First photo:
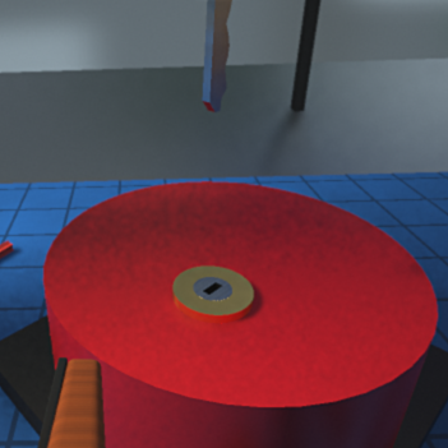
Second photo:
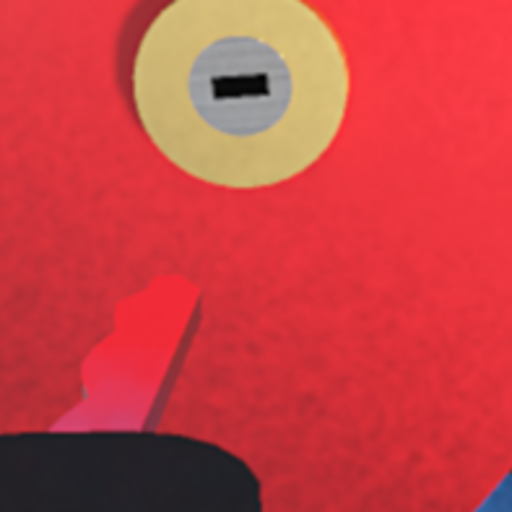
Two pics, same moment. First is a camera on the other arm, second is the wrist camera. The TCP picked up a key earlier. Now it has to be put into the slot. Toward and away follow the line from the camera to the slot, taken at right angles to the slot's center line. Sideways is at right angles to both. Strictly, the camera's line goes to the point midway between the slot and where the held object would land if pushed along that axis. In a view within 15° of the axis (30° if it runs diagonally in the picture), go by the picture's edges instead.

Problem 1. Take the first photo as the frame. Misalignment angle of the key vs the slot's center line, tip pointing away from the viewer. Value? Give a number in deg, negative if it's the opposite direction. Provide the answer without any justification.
0

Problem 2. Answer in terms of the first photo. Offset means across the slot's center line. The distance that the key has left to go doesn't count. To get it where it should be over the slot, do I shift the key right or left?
right
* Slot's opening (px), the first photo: [212, 288]
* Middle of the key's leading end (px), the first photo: [214, 110]
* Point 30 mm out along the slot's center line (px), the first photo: [218, 205]
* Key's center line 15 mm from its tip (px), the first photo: [217, 51]
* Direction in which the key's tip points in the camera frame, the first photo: [0.03, 0.89, 0.45]
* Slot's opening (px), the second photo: [240, 86]
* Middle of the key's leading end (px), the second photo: [168, 289]
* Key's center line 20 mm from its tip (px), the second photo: [111, 404]
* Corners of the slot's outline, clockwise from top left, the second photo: [210, 76], [267, 72], [270, 96], [213, 100]
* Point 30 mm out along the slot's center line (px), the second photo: [197, 162]
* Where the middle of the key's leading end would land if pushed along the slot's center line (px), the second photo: [260, 100]
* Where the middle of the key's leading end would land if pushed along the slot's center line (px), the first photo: [203, 288]

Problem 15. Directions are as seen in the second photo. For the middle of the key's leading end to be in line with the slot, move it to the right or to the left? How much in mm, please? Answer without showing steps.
3.0 mm left

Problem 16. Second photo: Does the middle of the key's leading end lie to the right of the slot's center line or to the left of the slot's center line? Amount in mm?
3.0 mm right
